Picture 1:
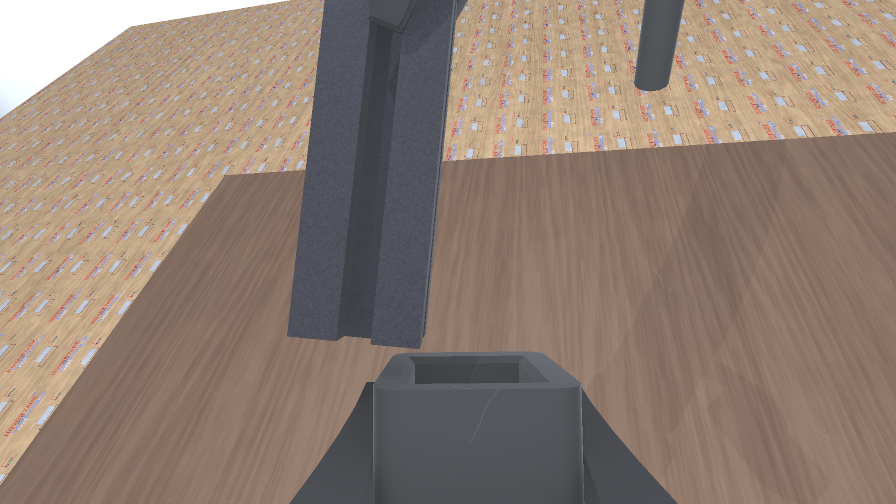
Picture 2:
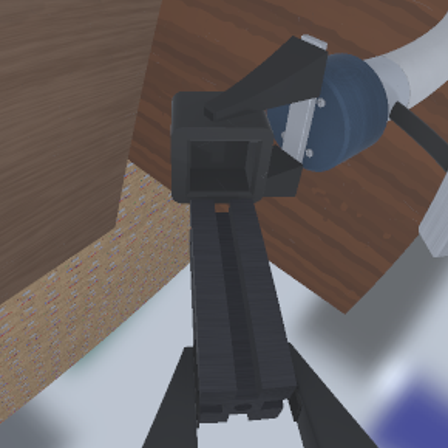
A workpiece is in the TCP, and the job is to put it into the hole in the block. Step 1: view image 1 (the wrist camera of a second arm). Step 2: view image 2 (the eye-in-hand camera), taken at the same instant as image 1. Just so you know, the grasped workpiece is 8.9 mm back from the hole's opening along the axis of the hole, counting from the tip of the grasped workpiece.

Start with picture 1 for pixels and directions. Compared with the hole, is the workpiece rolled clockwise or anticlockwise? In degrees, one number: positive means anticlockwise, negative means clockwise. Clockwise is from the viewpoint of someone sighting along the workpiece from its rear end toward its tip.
0

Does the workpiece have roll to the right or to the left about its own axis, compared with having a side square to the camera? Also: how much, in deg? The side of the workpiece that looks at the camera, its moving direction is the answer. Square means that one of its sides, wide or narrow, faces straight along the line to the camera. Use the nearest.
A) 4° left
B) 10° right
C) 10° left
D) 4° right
C

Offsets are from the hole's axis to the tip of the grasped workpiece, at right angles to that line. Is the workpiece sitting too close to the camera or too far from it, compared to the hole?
Too far

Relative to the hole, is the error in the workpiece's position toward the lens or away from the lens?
Away from the lens

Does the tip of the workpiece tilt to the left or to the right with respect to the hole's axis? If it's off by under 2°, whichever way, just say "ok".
Left

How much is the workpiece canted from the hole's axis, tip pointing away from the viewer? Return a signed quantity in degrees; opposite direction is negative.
1

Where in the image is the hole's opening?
(469, 367)

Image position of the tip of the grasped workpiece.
(365, 333)

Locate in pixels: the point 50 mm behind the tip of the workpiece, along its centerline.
(385, 144)

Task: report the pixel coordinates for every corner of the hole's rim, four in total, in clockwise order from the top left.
(414, 357), (518, 356), (540, 380), (404, 382)

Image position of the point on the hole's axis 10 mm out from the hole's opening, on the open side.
(468, 328)

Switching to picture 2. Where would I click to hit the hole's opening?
(222, 169)

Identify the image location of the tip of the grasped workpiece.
(219, 222)

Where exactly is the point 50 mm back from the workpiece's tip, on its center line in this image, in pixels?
(230, 303)

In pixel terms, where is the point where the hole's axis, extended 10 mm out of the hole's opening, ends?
(224, 184)

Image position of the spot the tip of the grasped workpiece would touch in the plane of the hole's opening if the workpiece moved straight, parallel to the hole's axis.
(218, 210)

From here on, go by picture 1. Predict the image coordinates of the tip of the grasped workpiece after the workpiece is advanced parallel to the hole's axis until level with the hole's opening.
(365, 368)

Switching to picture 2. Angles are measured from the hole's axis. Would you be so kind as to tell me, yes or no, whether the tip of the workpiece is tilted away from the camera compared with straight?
Yes
